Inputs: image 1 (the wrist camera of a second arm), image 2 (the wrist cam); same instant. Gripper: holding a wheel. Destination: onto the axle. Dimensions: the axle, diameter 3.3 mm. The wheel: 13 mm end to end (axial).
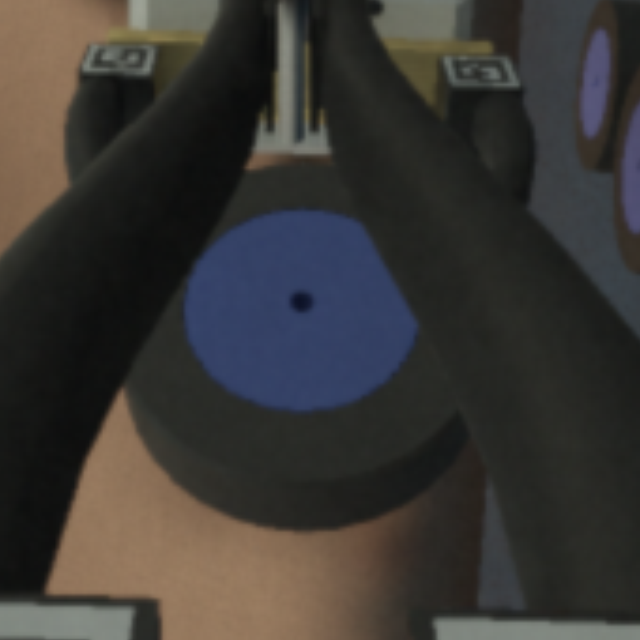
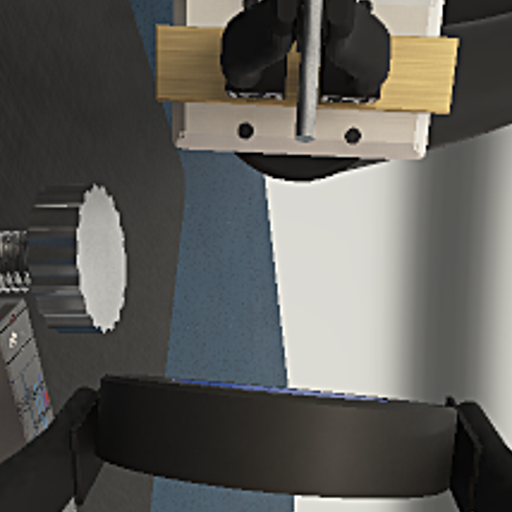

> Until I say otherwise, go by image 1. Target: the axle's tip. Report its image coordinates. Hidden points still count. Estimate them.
x=291, y=134

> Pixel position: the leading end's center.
x=301, y=301

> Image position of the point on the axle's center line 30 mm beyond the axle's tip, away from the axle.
x=289, y=272

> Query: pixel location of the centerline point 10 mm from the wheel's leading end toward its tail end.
x=302, y=339

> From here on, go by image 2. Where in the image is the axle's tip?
x=304, y=138

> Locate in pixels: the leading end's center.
x=278, y=389

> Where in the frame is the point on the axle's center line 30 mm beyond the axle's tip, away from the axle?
x=293, y=313

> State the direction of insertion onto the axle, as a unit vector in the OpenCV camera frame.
[0.06, -1.00, -0.01]

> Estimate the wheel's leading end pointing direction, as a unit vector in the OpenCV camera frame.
[0.10, -0.99, -0.06]

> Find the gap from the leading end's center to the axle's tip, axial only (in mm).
43.4 mm

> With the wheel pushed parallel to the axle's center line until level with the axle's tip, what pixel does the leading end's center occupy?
x=294, y=129

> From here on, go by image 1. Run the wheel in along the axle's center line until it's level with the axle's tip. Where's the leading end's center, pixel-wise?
x=307, y=112

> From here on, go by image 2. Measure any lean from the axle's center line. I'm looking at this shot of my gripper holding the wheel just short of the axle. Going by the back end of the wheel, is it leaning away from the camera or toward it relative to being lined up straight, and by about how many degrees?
Away from the camera, 3°

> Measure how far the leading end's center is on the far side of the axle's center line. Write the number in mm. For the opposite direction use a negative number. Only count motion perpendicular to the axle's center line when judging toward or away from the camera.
-3.8

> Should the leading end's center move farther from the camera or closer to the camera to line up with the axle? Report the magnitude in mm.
Farther, 3.8 mm

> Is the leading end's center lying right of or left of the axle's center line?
Left

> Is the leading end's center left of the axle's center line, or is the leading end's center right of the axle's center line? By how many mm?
Left, 1.8 mm

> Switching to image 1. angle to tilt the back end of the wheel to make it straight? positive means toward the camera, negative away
-3°

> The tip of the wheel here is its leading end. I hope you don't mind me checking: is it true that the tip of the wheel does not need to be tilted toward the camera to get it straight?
No
